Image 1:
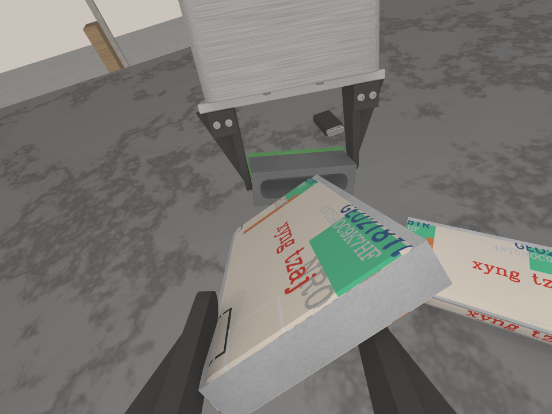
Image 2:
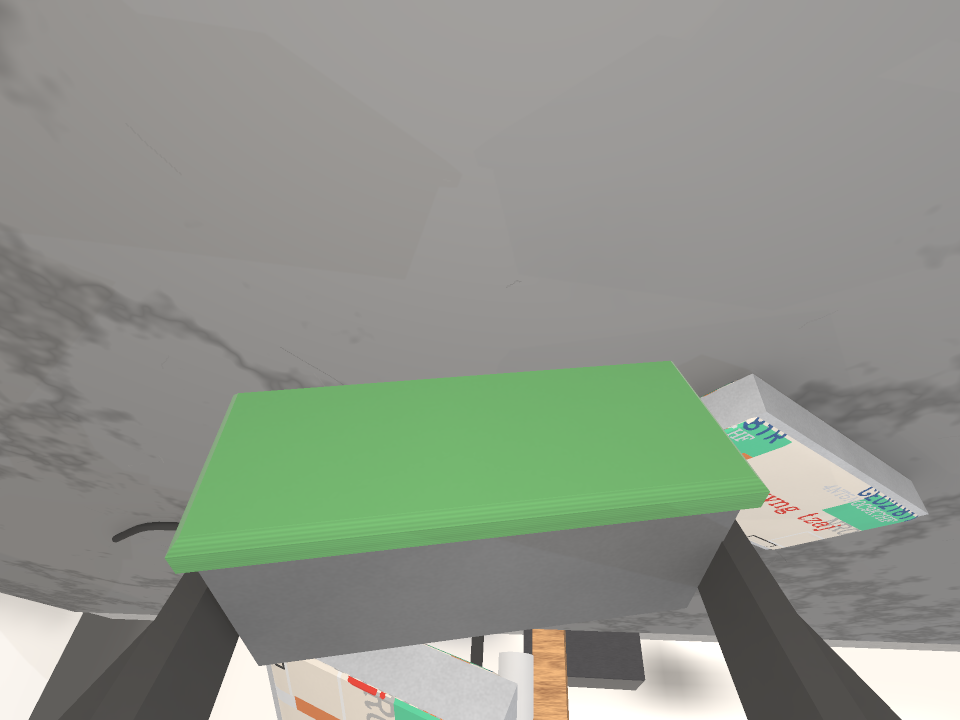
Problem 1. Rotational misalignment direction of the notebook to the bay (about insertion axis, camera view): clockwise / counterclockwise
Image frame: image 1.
counterclockwise
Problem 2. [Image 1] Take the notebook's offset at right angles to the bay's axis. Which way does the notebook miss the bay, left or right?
left
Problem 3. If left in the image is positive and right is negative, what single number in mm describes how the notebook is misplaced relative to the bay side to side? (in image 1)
+22 mm
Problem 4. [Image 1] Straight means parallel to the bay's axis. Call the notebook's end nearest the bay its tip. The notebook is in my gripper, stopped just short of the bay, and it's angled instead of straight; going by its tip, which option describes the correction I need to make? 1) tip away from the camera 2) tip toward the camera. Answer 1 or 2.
2
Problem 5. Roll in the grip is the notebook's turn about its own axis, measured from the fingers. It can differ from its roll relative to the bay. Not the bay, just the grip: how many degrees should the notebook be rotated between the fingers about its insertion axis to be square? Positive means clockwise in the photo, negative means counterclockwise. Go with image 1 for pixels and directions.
33°
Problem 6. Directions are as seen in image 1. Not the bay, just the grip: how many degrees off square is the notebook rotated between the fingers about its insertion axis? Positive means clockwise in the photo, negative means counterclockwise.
-33°
